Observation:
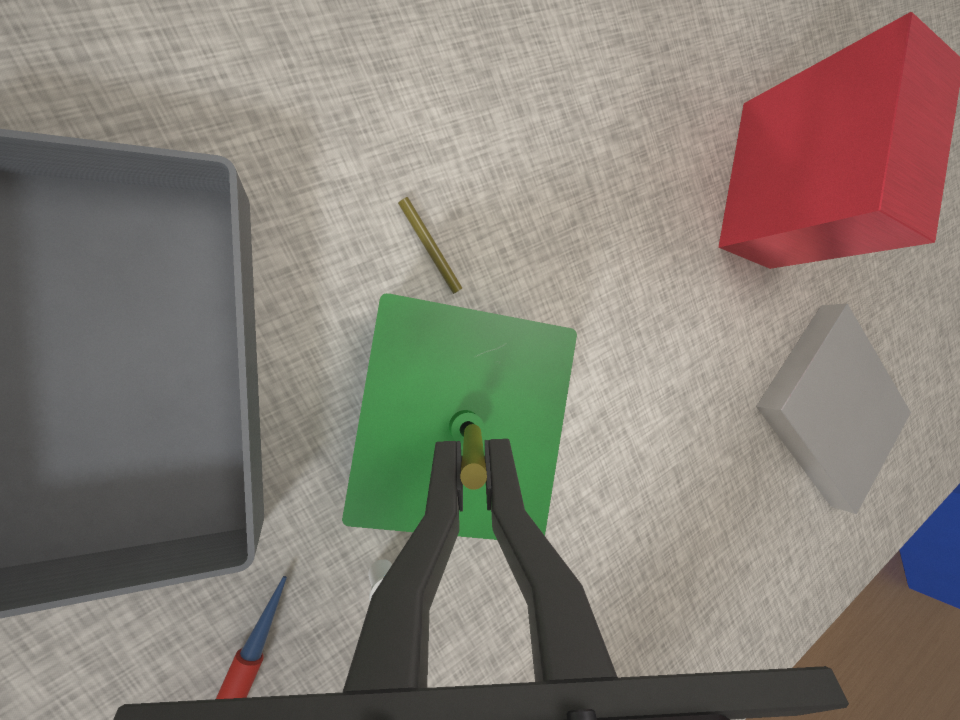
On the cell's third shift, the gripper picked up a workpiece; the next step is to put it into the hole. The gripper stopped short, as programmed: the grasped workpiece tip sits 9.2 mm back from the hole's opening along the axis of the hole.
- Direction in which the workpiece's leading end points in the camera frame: [-0.02, -0.02, 1.00]
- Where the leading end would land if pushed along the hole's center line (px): [468, 428]
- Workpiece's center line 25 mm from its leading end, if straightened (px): [485, 446]

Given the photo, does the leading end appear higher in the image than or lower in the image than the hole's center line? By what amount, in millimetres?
0.3 mm higher
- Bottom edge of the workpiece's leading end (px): [472, 441]
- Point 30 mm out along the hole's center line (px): [482, 444]
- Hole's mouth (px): [468, 429]

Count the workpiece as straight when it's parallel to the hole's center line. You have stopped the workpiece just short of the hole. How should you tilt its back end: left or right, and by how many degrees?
Right, 9°

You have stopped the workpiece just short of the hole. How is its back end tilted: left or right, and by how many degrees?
Left, 9°
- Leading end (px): [472, 432]
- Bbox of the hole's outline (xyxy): [459, 421, 476, 438]
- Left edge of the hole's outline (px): [459, 429]
